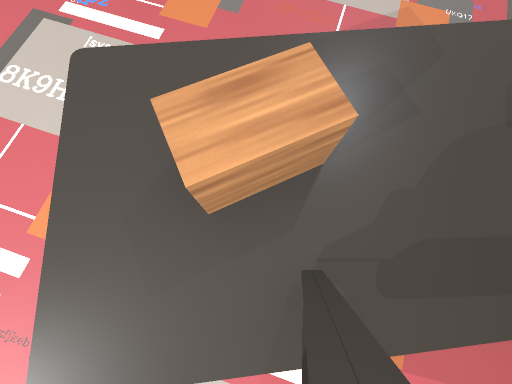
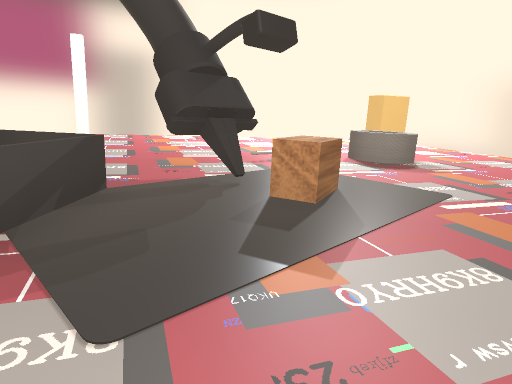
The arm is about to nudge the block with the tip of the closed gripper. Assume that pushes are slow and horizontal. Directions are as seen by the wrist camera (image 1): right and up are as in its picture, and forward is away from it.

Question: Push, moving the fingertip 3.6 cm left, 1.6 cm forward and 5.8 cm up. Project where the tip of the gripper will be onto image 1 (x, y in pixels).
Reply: (241, 162)

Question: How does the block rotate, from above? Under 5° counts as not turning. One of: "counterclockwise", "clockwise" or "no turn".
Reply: clockwise

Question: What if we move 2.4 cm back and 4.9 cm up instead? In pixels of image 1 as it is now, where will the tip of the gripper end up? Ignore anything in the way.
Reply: (323, 170)

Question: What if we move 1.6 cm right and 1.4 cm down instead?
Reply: (342, 300)
